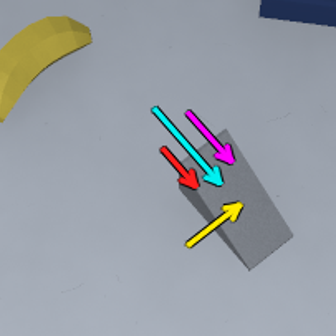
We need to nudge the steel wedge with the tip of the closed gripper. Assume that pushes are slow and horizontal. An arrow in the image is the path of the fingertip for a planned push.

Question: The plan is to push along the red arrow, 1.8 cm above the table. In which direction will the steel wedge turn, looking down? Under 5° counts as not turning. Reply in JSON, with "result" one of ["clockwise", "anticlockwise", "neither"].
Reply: {"result": "anticlockwise"}
